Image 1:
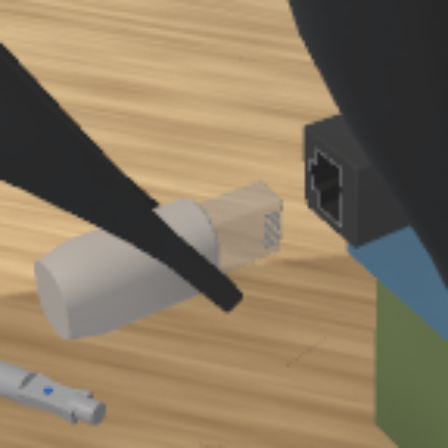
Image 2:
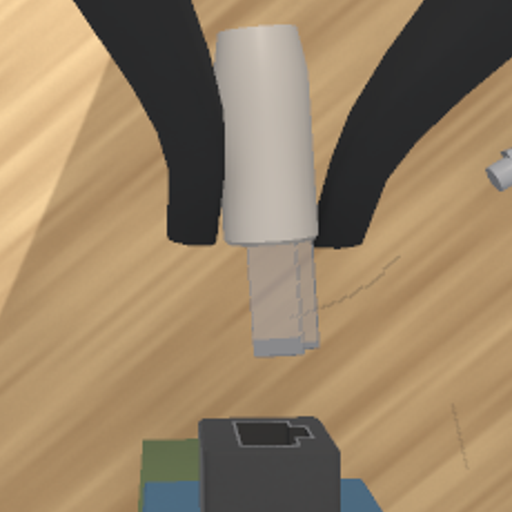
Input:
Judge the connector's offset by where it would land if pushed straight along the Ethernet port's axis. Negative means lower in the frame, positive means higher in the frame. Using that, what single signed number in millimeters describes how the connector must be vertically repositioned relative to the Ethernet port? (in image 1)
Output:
+0.9 mm
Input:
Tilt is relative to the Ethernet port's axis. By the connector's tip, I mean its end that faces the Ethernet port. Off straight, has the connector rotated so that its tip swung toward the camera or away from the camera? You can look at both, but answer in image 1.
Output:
Away from the camera
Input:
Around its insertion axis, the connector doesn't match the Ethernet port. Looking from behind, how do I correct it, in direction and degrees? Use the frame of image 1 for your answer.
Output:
Counter-clockwise by 5°
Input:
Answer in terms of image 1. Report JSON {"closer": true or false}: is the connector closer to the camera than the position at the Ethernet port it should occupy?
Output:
{"closer": false}
